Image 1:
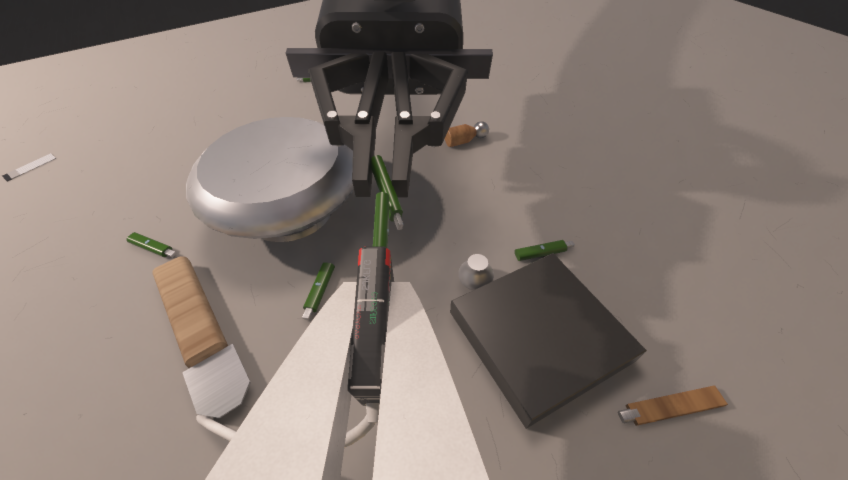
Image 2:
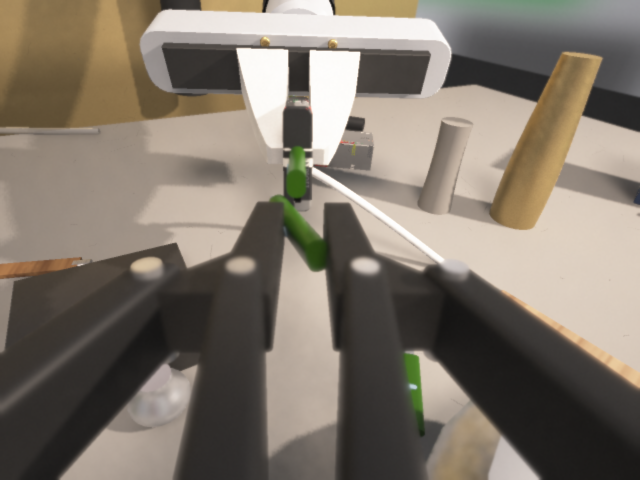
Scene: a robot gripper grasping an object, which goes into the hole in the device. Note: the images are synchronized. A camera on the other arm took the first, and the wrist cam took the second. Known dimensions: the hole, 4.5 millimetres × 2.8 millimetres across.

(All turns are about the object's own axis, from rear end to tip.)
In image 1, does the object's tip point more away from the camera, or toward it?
toward
